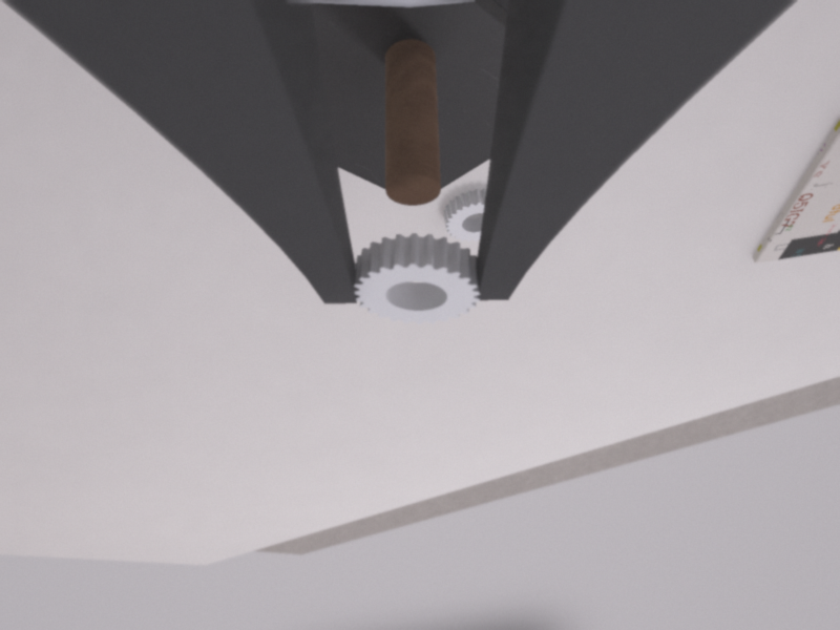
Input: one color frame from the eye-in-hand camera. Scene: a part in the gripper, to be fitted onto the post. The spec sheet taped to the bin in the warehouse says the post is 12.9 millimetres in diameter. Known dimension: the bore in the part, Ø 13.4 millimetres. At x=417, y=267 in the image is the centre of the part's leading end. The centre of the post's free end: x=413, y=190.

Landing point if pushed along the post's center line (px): x=415, y=191
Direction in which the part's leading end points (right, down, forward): [0.03, -0.89, 0.45]
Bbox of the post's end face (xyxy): [385, 174, 440, 205]
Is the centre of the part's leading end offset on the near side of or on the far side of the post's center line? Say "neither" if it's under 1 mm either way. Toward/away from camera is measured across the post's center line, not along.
neither
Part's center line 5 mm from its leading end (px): x=416, y=287
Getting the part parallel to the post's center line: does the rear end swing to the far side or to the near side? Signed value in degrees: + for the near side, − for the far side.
-4
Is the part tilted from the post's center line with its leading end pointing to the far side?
Yes
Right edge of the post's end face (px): x=440, y=190
